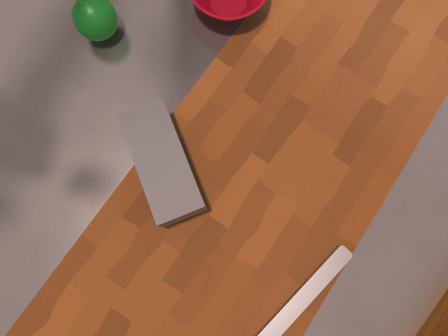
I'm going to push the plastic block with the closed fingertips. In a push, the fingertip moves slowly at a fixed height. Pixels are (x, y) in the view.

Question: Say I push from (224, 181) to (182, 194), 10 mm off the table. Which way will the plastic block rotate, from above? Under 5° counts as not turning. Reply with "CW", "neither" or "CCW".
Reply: CW
